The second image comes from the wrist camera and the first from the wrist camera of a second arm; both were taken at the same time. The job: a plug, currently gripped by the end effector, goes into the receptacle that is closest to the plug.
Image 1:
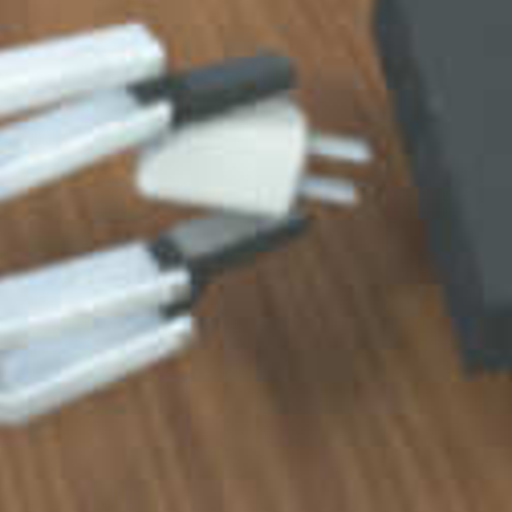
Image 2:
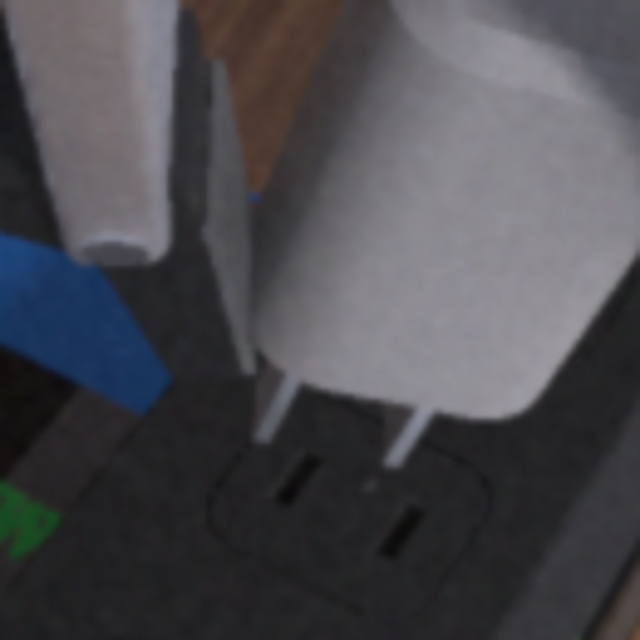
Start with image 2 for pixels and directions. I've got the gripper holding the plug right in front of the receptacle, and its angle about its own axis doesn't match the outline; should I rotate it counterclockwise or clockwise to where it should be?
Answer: Rotate it 30° clockwise.
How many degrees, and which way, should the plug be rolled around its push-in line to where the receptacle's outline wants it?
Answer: 30° clockwise.
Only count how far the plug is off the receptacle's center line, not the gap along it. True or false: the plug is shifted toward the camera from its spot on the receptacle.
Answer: True
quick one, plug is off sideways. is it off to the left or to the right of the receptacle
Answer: to the left
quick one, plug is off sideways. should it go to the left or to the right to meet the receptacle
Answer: to the right
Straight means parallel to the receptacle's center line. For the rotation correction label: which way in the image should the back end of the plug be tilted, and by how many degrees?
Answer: Left, 19°
